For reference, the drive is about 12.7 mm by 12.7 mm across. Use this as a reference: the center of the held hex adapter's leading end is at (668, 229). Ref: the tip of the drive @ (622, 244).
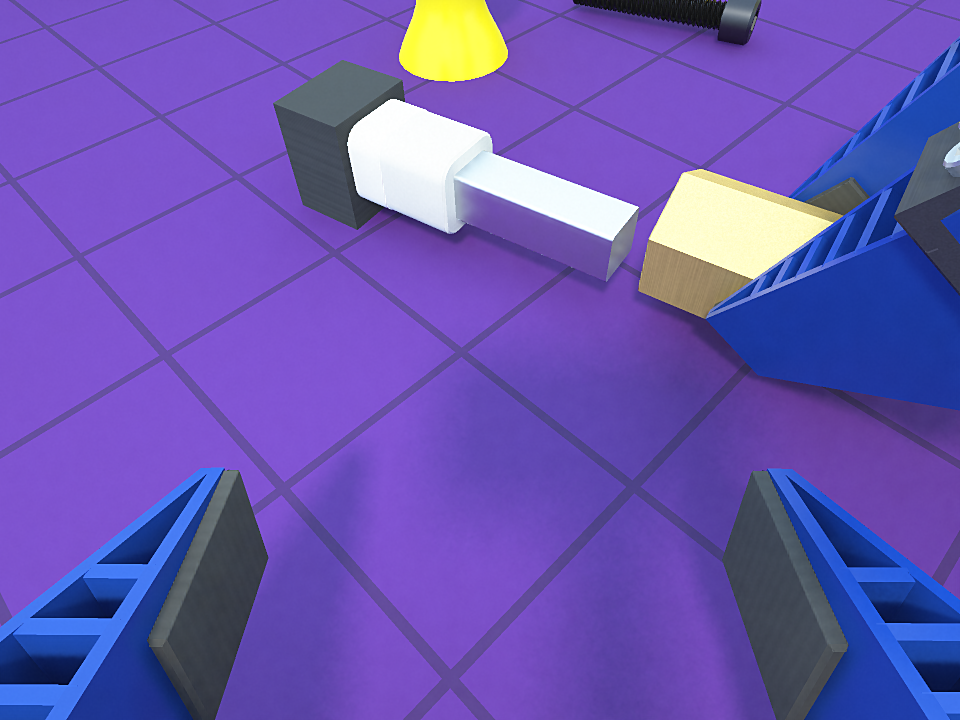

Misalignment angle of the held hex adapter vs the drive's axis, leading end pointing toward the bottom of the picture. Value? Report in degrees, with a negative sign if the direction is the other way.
0

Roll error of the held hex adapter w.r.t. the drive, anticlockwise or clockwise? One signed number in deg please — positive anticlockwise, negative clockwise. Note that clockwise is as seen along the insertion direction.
2

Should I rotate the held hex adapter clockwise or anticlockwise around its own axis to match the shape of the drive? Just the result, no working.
clockwise

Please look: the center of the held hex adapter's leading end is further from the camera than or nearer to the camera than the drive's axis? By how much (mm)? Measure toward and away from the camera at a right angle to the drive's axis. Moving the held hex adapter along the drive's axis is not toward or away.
5.5 mm further

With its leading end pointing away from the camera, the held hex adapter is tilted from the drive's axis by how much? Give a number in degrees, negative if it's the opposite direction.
0

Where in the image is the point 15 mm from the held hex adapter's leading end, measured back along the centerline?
(735, 254)

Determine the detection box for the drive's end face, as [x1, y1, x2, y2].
[605, 205, 640, 283]

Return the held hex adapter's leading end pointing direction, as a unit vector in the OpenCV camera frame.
[-0.83, -0.42, 0.37]

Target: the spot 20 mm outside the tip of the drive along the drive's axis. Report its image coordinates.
(711, 279)
